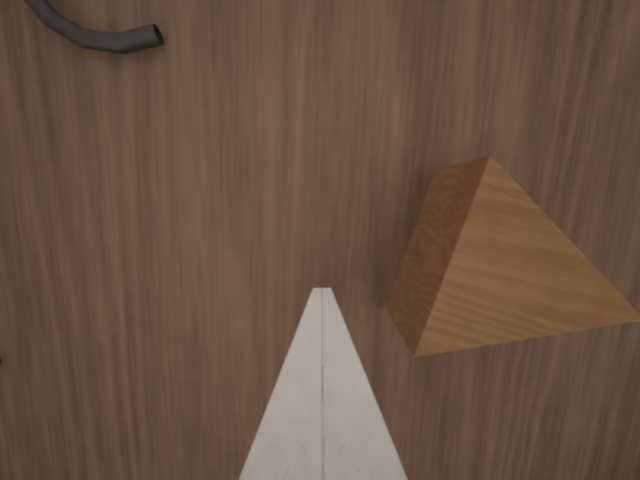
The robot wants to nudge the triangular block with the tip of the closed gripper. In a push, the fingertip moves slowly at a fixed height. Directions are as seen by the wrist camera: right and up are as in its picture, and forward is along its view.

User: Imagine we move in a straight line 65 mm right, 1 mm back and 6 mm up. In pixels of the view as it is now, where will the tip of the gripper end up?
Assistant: (476, 281)

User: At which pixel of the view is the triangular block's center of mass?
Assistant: (480, 266)

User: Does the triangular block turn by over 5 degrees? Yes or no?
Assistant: Yes

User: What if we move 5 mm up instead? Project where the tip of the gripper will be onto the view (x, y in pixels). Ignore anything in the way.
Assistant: (322, 284)
